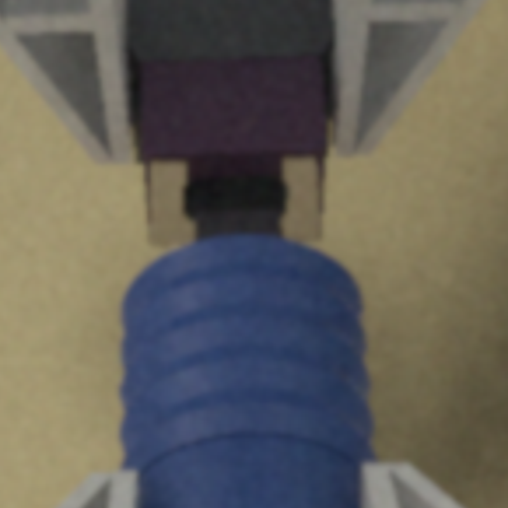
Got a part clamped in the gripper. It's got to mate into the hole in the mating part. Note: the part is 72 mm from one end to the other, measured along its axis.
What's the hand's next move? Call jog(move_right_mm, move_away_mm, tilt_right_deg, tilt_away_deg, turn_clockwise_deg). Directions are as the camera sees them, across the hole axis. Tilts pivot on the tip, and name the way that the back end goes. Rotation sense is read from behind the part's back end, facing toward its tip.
jog(-0.2, -0.1, 0, 0, 0)
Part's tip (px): (238, 225)
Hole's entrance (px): (235, 199)
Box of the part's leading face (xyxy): [193, 208, 282, 242]
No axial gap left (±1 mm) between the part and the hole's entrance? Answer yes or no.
No
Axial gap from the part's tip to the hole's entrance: 3.0 mm
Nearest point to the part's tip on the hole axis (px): (236, 224)
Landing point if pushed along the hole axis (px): (237, 200)
